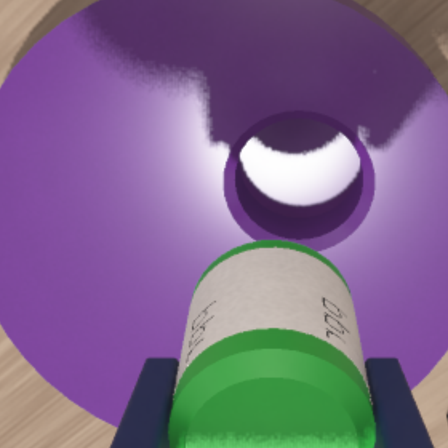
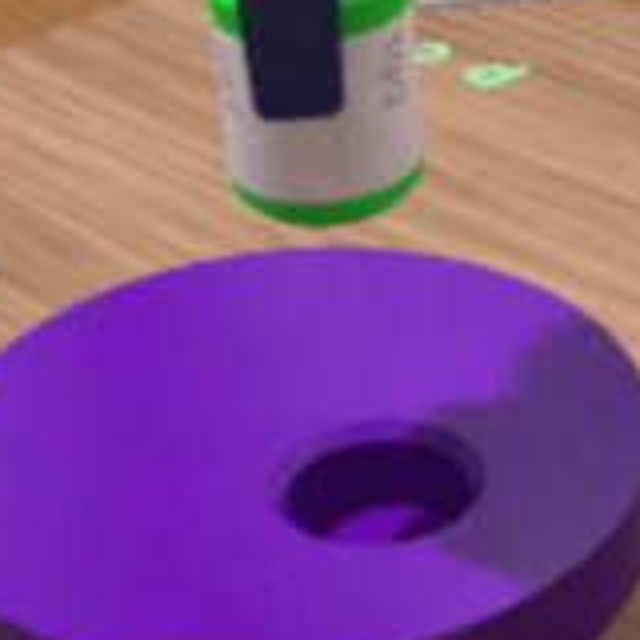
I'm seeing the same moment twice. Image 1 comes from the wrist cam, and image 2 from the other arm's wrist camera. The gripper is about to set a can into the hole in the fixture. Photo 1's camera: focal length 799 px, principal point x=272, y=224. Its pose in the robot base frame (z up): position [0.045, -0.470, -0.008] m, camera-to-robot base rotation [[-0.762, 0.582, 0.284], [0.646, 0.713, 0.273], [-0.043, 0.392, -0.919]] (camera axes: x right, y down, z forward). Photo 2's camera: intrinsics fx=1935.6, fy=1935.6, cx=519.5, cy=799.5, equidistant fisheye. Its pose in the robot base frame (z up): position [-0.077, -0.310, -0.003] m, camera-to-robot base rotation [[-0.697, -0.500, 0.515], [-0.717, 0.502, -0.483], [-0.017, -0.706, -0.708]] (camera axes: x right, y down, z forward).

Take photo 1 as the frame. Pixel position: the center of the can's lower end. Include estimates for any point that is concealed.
x=272, y=305
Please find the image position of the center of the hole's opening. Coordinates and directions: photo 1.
x=298, y=184
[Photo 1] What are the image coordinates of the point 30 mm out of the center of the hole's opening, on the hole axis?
x=296, y=256
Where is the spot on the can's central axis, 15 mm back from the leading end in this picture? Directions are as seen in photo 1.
x=272, y=368
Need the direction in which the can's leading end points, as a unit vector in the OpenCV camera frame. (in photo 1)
[0.00, -0.41, 0.91]
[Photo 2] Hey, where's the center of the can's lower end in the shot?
x=329, y=188
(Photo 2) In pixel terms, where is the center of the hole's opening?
x=376, y=479
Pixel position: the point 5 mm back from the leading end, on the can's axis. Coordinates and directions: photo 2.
x=325, y=150
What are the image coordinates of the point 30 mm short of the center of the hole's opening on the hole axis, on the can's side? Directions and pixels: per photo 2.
x=361, y=270
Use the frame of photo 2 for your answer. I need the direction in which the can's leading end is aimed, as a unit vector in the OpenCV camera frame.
[0.03, 0.67, 0.74]
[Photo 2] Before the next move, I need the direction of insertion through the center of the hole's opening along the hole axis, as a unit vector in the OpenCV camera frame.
[0.02, 0.71, 0.71]
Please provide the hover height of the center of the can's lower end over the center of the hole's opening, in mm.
39.4
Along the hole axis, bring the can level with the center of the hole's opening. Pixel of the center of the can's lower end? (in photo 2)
x=352, y=466
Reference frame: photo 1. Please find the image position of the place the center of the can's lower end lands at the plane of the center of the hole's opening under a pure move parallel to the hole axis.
x=281, y=200
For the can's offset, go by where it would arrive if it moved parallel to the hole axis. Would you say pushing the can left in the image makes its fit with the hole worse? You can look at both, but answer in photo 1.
Yes
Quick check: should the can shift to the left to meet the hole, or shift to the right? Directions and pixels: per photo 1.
It should shift to the right.
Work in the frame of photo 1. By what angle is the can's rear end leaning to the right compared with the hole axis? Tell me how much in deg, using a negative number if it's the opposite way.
+3
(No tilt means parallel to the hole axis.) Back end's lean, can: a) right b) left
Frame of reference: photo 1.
a
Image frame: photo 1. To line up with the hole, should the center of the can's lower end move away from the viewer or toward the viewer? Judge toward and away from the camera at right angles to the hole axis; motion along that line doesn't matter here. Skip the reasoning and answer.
Toward
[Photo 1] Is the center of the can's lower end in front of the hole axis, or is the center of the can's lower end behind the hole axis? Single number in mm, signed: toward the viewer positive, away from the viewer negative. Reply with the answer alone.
-3.2
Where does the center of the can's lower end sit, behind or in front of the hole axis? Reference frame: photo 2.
Behind
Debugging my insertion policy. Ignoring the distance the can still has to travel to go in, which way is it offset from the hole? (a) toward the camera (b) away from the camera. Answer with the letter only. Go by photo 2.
b
